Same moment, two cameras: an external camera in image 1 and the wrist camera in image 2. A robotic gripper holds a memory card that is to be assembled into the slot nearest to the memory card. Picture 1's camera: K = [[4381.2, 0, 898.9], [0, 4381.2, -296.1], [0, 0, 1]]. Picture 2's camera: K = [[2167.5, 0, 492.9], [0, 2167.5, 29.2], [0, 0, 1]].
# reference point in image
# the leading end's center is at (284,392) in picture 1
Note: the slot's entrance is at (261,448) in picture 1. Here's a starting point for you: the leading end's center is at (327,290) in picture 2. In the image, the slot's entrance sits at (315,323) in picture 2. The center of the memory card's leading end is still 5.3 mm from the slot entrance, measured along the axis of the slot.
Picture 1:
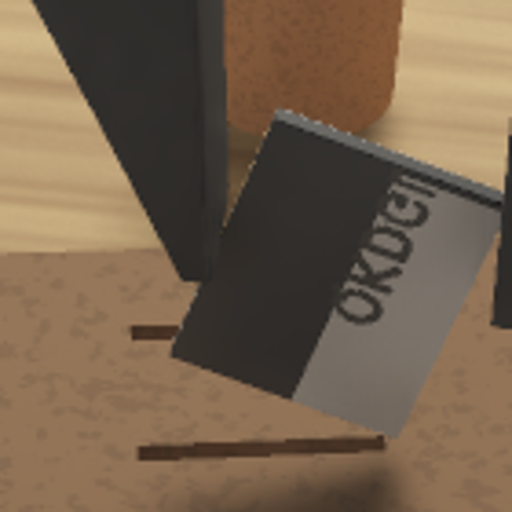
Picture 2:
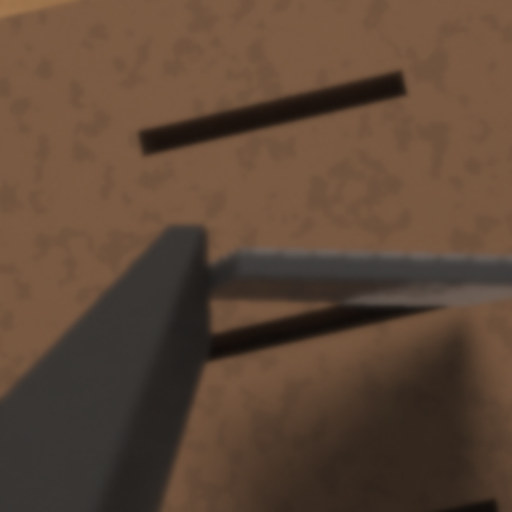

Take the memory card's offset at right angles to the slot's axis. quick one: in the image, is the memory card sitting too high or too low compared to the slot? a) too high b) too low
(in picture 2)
a

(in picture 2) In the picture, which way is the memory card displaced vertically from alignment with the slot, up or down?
Up

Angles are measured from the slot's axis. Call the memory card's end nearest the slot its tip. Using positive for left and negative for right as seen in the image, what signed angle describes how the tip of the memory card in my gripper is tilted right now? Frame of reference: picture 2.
18°

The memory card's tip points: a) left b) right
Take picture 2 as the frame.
a

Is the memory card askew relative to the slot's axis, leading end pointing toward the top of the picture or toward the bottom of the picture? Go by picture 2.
Up

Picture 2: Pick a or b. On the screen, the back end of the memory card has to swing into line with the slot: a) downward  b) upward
b

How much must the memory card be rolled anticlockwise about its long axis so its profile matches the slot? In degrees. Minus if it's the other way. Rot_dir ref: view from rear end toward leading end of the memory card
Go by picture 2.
13

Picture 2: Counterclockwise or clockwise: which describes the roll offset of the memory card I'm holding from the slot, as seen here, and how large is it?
Clockwise, 13°.

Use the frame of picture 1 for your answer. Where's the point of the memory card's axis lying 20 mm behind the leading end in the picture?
(352,247)

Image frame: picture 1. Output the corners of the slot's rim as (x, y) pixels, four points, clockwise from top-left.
(136,445), (384,435), (386,451), (136,461)

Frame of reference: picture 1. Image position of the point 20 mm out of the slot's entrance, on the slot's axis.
(266,285)

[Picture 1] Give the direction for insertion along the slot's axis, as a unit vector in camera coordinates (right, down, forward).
[-0.09, 0.87, 0.48]

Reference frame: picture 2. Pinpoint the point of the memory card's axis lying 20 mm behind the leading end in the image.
(373,277)

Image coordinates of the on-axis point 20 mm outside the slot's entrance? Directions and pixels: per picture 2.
(279,304)

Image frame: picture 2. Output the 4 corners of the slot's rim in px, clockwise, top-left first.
(177,341), (448,278), (454,306), (182,368)

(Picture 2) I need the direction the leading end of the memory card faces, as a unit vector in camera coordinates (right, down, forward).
[-0.25, 0.17, 0.95]

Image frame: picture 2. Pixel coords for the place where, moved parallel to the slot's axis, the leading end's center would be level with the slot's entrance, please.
(336,295)

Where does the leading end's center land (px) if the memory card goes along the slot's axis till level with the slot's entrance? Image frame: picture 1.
(283,435)

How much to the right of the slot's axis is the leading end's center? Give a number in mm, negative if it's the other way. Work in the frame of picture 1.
2.1

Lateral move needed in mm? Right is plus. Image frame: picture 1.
-2.1 mm
